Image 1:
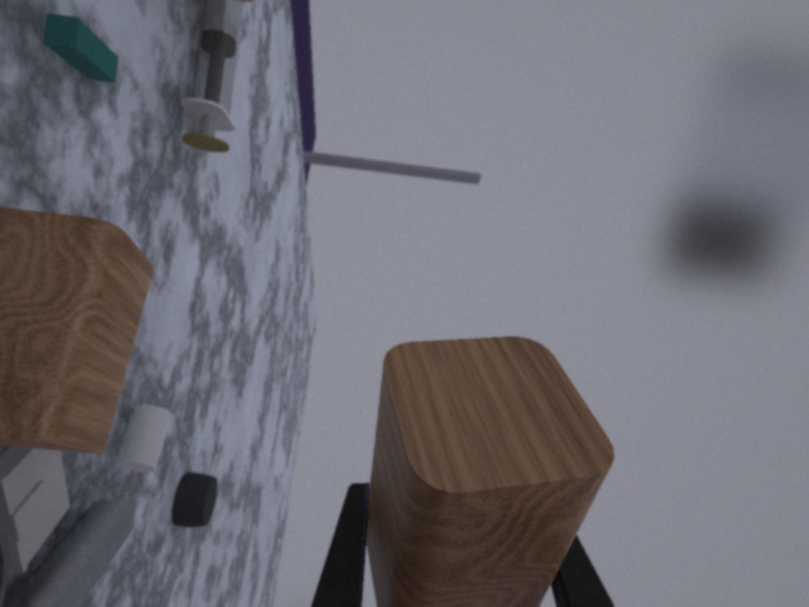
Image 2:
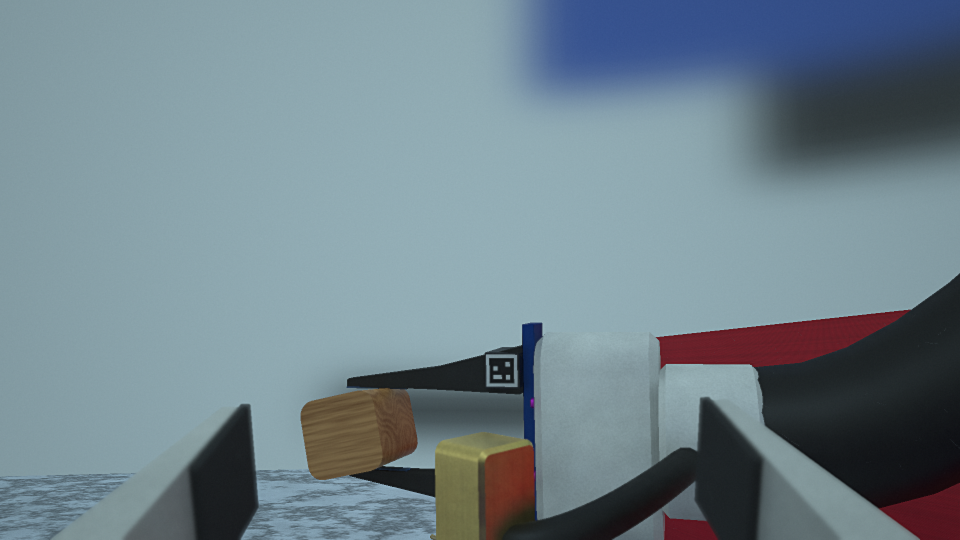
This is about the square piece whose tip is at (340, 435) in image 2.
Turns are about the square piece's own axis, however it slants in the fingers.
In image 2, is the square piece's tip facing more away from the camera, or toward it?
Toward
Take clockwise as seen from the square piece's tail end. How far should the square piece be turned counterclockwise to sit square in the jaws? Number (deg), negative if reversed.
12
